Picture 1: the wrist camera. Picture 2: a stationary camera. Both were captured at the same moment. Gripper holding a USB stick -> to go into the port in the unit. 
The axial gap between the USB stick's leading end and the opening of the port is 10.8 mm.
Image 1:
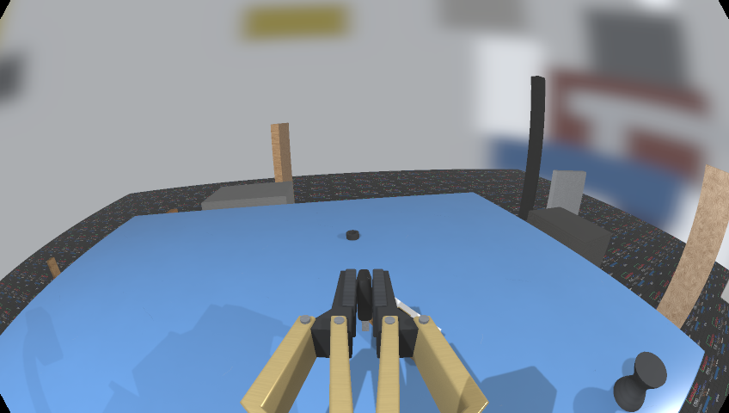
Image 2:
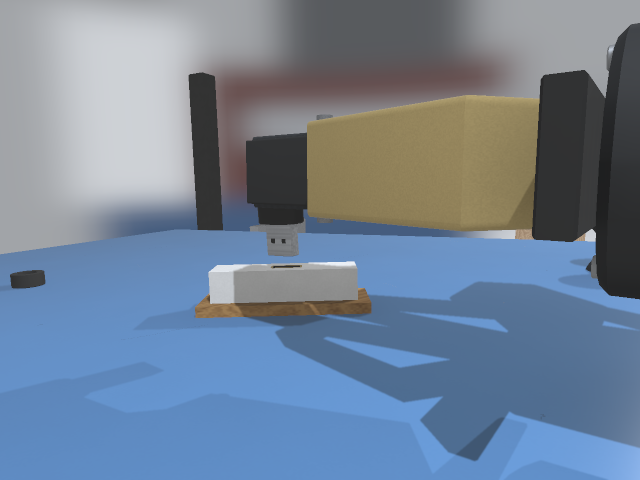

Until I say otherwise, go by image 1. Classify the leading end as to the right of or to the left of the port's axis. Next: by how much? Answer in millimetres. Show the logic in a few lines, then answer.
Leading end at (365, 325), port at (401, 312)
Gap along the axis ≈ 10.8 mm
Pushed straight in, it lands at (365, 335)
Its miss has a component of 34.9 px to the left
Scale that way ≈ 1.41 px/mm
Offset = 34.9 / 1.41 = 24.8 mm
Final answer: 24.8 mm left
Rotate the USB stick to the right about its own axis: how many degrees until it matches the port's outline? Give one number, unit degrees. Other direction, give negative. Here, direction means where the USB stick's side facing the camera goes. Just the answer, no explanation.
37
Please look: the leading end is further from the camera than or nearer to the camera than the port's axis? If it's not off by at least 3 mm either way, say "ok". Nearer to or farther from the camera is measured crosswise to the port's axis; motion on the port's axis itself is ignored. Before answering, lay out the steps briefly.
Image 1: leading end at (365, 325), port at (401, 312)
Image 2: leading end at (283, 255), port at (286, 266)
Let g be the gap along the axis, d the offset away from image 1's camera, and s the offset to the right in image 1
s ≈ -24.8 mm
In image 1 it looks -10.5 mm out along the axis: 0.73 g + 0.68 d + 0.06 s = -10.5
In image 2 it looks 4.3 mm out along the axis: 0.98 g + 0.13 d + 0.12 s = 4.3
Solving: g = 10.7 mm, d = -24.7 mm
Final answer: nearer
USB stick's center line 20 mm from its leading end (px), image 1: (364, 302)
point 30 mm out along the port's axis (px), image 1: (404, 281)
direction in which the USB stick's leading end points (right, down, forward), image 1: [0.03, 0.95, 0.31]
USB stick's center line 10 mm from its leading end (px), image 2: (281, 228)
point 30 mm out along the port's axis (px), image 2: (284, 200)
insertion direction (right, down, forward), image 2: [0.03, 0.99, 0.12]
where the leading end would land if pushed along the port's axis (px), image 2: (284, 283)
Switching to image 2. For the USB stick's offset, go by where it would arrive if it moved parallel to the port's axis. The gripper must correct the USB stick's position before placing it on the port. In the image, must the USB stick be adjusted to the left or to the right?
To the right
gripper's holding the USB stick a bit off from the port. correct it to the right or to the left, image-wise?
to the right
